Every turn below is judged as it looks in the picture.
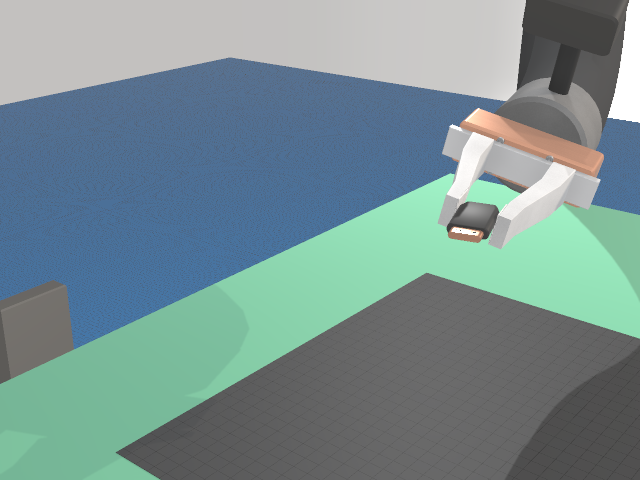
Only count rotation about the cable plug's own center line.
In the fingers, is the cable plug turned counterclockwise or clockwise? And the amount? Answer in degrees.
Counterclockwise, 13°
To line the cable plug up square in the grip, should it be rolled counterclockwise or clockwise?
Clockwise
